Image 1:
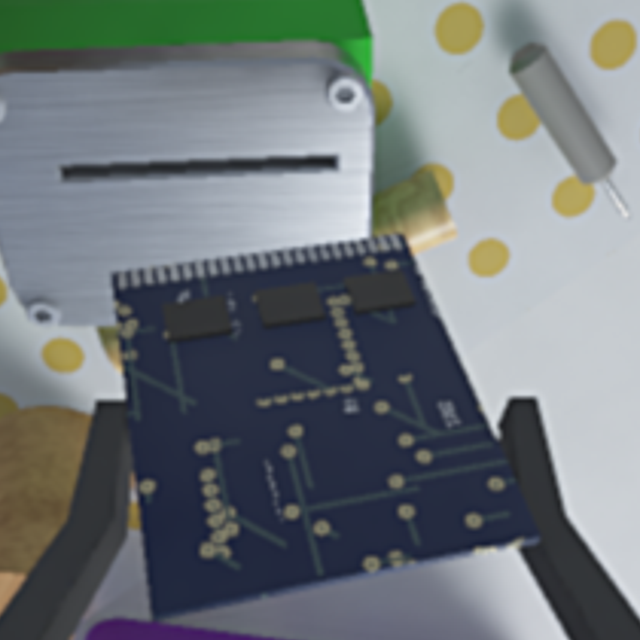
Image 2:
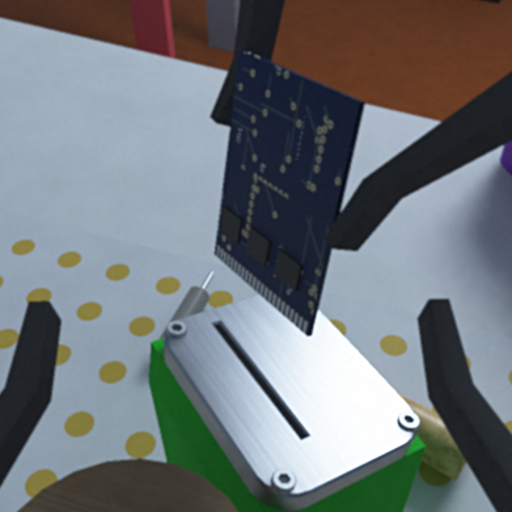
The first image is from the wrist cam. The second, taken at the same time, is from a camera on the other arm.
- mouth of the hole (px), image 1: [199, 168]
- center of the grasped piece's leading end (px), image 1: [261, 255]
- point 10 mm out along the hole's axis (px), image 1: [197, 198]
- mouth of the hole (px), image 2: [257, 375]
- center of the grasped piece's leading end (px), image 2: [258, 292]
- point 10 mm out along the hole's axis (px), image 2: [263, 351]
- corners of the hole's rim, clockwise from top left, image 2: [213, 323], [220, 321], [308, 435], [301, 438]
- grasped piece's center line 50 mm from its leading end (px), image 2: [288, 115]
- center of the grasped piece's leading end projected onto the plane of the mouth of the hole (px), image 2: [247, 349]
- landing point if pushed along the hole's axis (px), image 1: [258, 179]
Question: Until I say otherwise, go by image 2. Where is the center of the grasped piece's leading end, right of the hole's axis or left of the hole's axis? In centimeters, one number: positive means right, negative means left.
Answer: -0.5
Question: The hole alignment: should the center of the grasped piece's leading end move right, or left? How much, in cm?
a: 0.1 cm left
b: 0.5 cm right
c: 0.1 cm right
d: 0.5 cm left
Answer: b
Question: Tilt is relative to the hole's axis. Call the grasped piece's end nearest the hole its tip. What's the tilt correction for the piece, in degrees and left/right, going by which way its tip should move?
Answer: 1.9° left
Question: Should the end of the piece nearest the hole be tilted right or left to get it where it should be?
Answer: left
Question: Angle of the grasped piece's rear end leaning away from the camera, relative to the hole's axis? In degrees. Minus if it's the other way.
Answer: +10.2
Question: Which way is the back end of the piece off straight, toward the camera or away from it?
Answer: Away from the camera, by 10.2°.
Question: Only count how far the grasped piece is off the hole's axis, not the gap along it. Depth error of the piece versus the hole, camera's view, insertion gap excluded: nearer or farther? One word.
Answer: farther
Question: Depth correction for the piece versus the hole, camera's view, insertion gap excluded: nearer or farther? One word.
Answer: nearer
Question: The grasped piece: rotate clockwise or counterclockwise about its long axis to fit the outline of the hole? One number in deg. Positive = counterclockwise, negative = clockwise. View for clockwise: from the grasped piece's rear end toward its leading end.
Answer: +0.4
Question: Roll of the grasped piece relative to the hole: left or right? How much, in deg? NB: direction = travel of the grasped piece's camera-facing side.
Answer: left, 0.4°
